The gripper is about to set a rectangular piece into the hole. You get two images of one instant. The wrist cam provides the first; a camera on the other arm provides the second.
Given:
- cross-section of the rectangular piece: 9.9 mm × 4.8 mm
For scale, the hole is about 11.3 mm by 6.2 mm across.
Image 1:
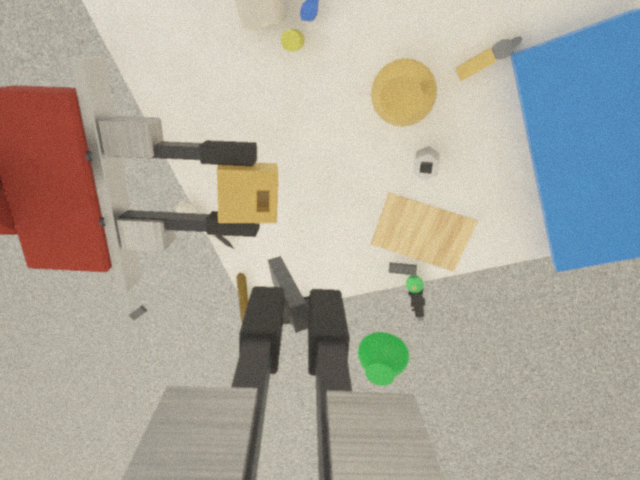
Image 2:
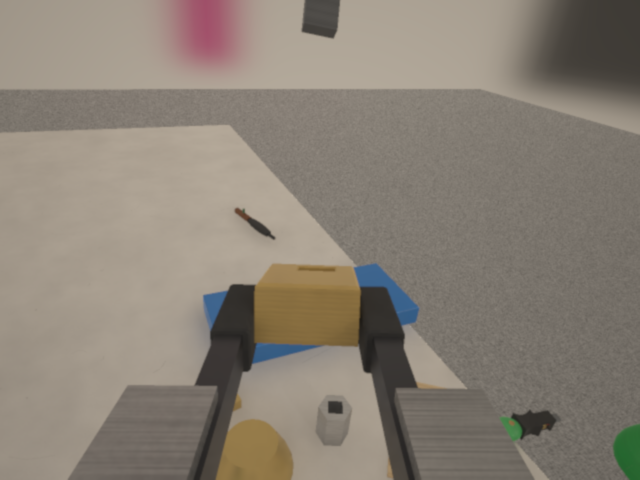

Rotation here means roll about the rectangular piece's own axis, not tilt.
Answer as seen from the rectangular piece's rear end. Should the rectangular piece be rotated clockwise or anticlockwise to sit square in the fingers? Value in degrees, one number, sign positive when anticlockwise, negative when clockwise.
-11.3

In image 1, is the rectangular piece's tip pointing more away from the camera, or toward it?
Away

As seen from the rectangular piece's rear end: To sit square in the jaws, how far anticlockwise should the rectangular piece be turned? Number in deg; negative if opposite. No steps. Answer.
-11.3

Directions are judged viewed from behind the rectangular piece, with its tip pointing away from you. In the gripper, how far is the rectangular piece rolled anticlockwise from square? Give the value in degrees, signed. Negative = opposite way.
11.3

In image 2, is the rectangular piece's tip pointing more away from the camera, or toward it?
Toward
